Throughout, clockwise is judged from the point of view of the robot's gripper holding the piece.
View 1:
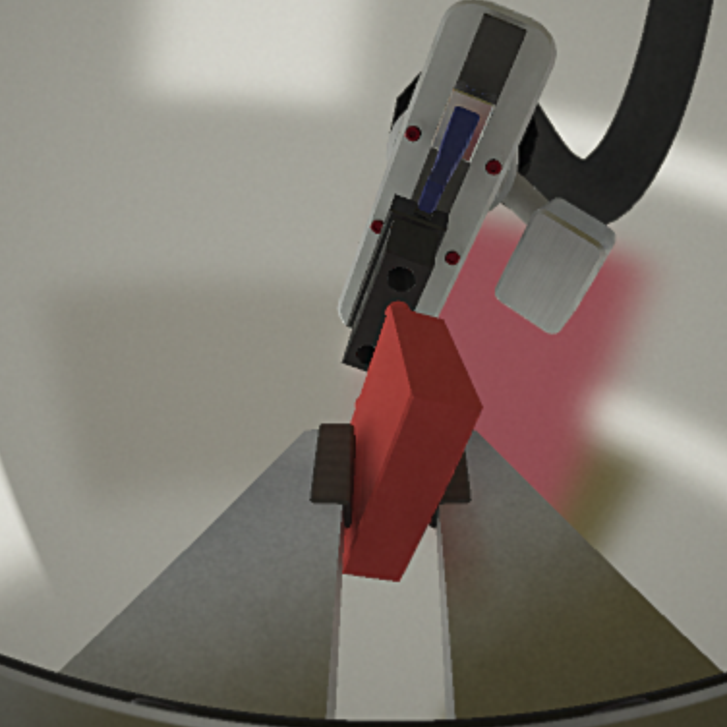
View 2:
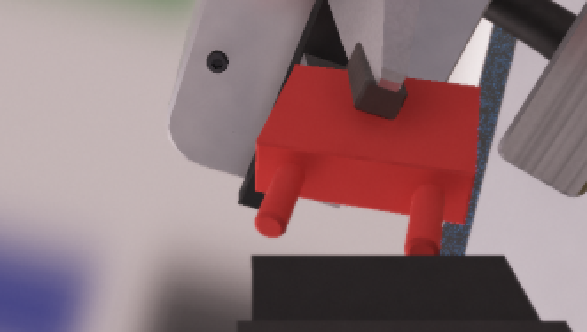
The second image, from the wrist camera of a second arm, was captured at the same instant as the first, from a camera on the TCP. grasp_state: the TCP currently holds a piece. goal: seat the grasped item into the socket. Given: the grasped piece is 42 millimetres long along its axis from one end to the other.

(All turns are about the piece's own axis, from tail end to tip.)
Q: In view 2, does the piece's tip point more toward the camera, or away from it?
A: toward

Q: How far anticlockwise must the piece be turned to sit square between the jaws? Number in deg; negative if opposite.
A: 18
